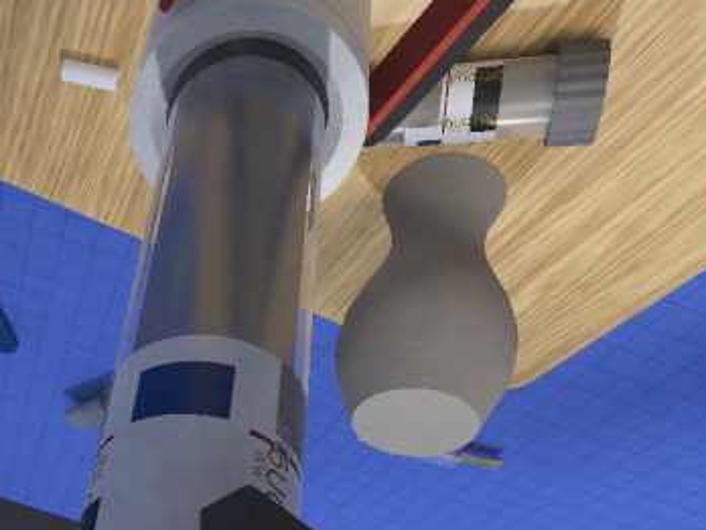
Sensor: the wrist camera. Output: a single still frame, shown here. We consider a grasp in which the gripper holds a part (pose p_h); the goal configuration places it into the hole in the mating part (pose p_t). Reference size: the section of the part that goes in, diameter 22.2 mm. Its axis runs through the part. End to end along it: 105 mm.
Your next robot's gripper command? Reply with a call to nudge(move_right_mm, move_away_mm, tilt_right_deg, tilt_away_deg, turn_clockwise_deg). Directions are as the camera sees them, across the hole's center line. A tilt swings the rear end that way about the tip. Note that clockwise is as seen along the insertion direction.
nudge(-0.1, -0.3, 0, 0, 0)
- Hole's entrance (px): (244, 128)
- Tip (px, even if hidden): (245, 130)
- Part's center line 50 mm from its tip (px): (207, 392)
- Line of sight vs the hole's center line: 32 degrees
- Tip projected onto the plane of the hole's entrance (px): (245, 130)
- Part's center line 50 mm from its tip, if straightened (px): (207, 392)
